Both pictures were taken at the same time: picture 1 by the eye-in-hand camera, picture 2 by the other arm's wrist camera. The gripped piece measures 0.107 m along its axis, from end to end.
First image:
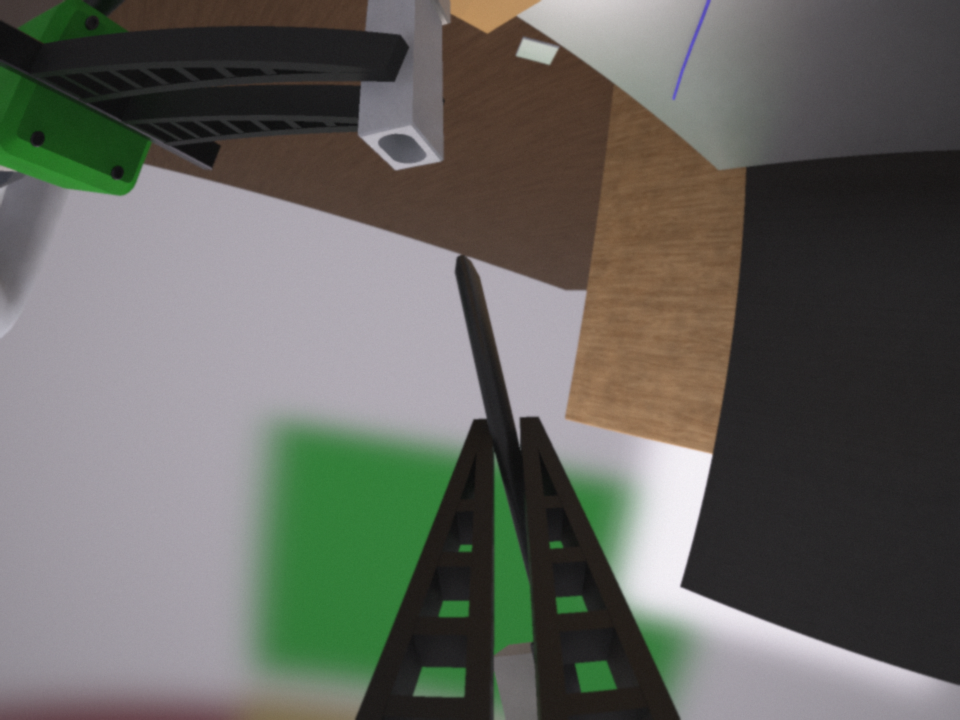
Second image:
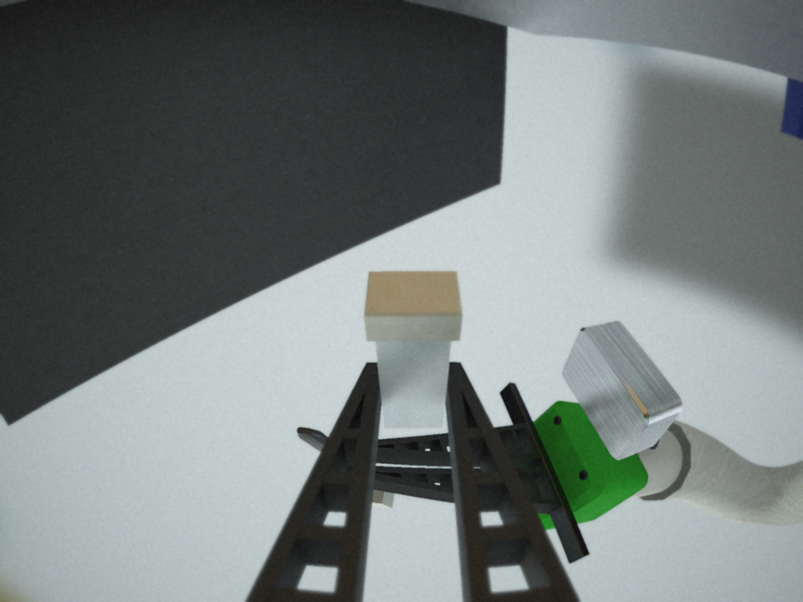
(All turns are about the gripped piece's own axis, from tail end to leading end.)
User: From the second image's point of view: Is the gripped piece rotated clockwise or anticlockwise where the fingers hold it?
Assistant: clockwise
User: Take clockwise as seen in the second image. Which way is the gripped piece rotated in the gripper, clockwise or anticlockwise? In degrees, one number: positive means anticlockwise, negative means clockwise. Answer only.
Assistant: -23
